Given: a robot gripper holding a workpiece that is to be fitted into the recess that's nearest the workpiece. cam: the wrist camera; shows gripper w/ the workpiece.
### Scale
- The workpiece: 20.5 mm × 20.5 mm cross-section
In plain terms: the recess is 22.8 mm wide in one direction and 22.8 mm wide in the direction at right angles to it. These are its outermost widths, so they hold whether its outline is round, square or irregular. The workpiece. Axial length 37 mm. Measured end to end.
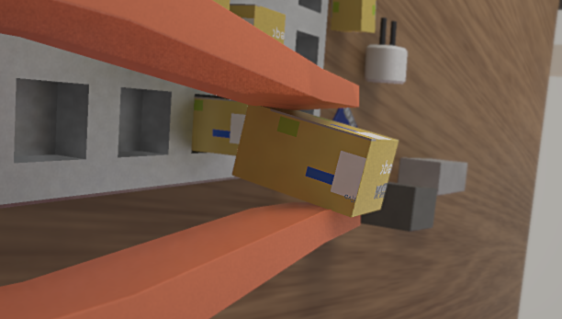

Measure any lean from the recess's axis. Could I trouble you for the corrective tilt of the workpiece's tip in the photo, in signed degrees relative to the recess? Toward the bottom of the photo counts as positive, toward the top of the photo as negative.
+10°

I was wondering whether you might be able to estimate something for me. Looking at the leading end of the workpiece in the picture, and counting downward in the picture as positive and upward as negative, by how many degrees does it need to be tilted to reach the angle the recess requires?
+10°

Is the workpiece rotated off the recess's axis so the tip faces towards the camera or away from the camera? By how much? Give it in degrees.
Towards, 2°

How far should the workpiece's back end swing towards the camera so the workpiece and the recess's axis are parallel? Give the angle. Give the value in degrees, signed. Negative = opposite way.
2

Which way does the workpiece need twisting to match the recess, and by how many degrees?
Counterclockwise, 2°

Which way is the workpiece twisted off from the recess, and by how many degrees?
Clockwise, 2°

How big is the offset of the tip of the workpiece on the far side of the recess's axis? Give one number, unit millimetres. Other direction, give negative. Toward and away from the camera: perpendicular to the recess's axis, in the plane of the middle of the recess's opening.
-11

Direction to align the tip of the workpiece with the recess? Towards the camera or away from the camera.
Away
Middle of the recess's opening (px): (146, 122)
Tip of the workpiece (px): (260, 139)
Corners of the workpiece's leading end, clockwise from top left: (248, 102), (286, 107), (271, 172), (231, 175)
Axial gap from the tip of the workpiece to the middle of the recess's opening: 54 mm
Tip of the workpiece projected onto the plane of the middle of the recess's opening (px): (121, 123)
